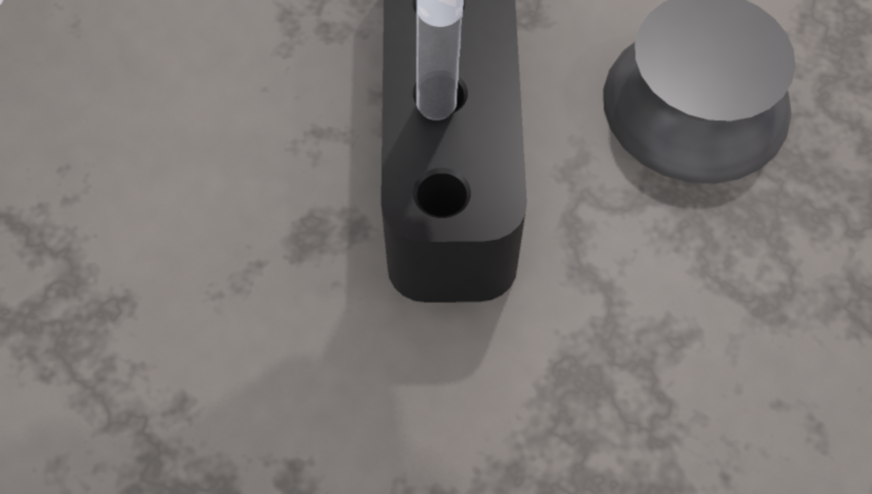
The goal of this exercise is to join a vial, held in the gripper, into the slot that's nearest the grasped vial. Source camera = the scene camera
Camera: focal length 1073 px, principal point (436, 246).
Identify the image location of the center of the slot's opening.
(440, 93)
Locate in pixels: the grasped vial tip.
(436, 105)
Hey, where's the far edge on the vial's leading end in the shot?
(436, 90)
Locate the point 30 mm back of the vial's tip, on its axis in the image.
(439, 9)
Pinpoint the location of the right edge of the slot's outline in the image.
(464, 93)
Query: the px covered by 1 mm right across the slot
4.9
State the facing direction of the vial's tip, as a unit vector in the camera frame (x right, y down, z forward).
[-0.02, 0.45, 0.89]
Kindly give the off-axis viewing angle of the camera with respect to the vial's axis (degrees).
34°
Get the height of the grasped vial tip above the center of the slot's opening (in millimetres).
1 mm
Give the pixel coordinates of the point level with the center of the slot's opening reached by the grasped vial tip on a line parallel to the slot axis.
(436, 107)
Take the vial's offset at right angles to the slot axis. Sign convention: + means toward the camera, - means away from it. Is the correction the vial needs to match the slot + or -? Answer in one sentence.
The correction is -.
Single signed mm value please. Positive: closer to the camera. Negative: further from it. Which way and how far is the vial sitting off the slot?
4
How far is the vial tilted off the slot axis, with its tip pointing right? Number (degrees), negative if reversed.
-1
